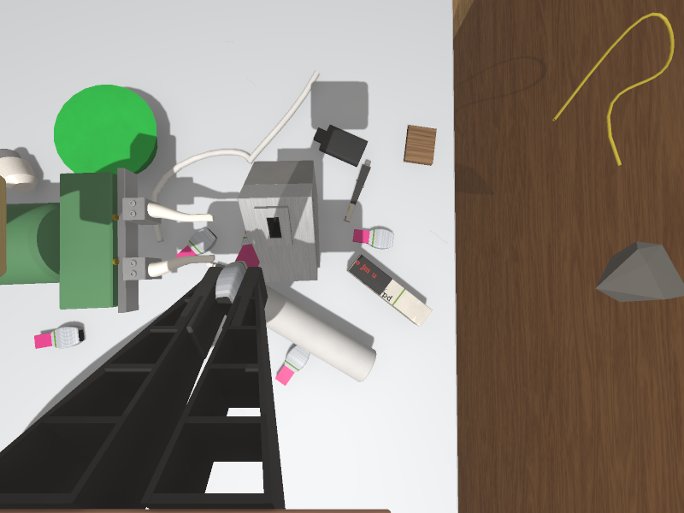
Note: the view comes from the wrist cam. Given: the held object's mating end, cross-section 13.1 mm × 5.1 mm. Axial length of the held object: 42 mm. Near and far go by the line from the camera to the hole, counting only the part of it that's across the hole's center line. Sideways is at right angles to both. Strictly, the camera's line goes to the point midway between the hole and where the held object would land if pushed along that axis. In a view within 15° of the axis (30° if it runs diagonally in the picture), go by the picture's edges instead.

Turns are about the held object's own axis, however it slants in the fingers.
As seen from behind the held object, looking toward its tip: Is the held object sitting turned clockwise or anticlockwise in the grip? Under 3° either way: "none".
anticlockwise
